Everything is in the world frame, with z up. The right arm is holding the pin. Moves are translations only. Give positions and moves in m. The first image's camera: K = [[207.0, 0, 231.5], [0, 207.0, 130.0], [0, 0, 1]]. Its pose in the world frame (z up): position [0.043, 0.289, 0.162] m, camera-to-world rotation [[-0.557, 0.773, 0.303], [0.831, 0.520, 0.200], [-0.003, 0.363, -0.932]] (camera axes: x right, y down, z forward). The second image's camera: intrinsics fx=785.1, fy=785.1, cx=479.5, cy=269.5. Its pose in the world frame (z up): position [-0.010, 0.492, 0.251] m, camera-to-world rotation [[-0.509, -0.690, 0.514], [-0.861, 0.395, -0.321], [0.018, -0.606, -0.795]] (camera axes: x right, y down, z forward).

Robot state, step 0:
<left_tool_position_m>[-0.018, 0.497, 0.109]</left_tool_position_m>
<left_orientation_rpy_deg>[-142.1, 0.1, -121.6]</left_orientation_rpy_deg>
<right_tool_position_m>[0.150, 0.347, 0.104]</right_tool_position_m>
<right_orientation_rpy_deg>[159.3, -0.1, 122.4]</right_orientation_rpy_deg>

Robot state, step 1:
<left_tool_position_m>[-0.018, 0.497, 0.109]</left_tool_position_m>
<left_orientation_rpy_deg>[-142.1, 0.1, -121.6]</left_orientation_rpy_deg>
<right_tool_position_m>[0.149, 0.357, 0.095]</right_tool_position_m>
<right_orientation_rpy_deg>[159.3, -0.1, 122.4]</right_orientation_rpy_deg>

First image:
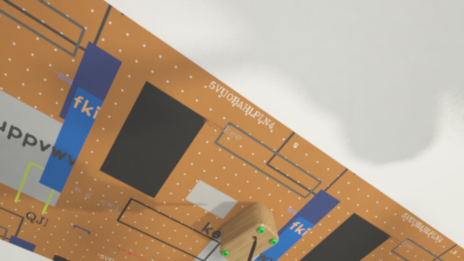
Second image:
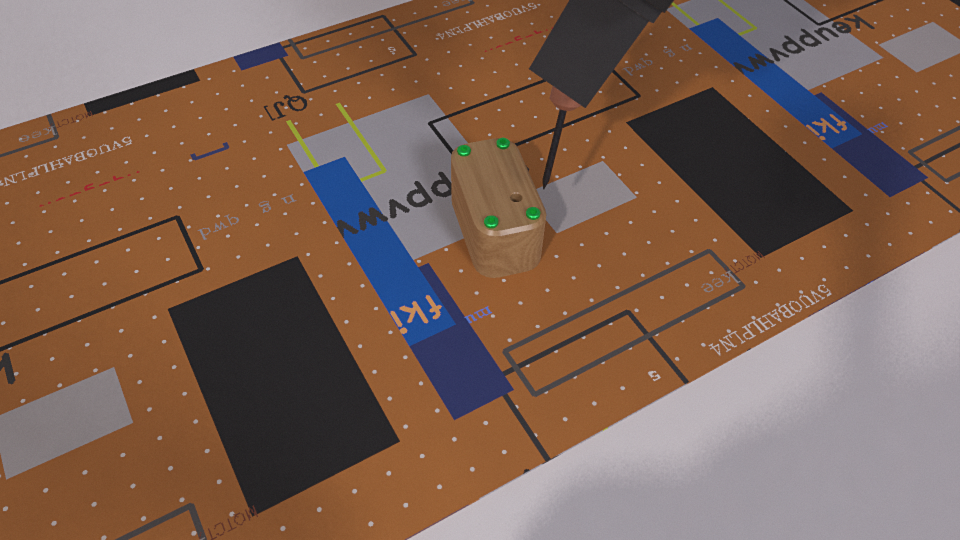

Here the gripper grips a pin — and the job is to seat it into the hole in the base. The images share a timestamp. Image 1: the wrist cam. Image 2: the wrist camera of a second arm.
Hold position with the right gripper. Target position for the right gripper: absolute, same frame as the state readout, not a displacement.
[0.149, 0.357, 0.095]
